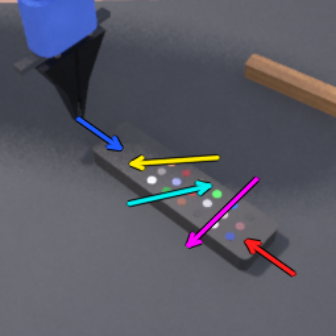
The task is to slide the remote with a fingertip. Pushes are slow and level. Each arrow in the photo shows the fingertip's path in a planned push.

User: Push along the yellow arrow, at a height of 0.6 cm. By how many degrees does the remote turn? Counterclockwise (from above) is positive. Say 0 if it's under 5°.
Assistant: 19
